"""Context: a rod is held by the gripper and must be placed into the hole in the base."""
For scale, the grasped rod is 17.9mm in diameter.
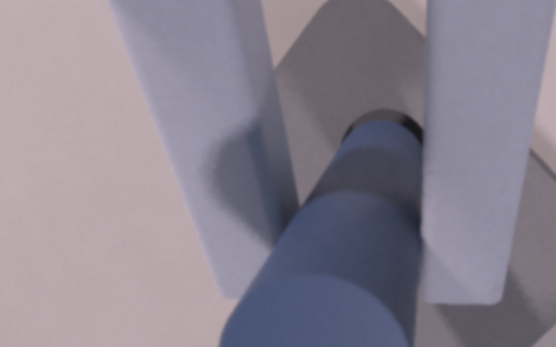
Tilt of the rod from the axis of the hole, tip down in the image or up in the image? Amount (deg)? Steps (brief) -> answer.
Tip at x=381, y=169
50 mm back along its center line: x=360, y=231
If it were straight, that would be at x=362, y=231
The difference has a component of 0.0 px down in the image
At about 6.97 px/mm, that's 0.0 / 6.97 = 0.0 mm
Its tail end leans asin(0.0 / 50) = 0° that way
Final answer: 0°
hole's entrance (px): x=385, y=159
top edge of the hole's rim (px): x=385, y=108
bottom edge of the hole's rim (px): x=386, y=208
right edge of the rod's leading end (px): x=426, y=169
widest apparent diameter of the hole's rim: 99 px
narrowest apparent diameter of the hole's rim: 93 px
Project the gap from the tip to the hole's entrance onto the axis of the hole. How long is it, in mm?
Unclear from nearly end-on: probably 7 to 27 mm. A side view would settle it.
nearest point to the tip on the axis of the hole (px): x=381, y=174
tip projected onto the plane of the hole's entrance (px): x=385, y=155
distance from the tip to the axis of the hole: 0.9 mm
